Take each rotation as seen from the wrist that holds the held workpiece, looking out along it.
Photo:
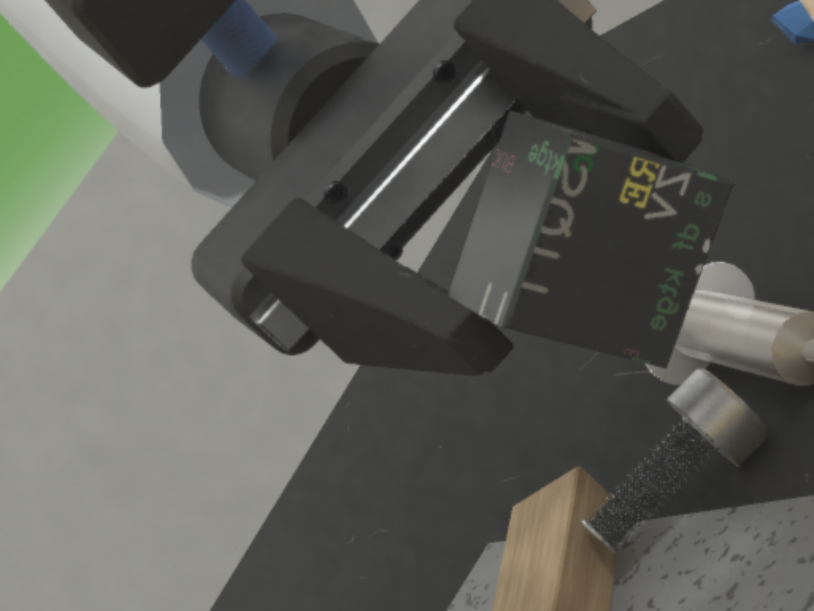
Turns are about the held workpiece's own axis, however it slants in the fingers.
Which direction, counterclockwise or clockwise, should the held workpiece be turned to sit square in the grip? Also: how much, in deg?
counterclockwise, 27°
